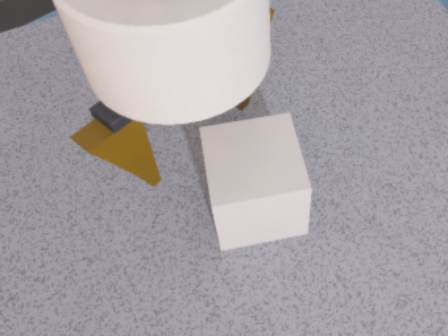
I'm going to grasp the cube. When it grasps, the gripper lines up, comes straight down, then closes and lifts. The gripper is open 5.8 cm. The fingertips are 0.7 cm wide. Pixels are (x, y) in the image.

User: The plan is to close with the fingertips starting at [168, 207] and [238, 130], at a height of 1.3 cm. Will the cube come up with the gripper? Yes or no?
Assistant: No
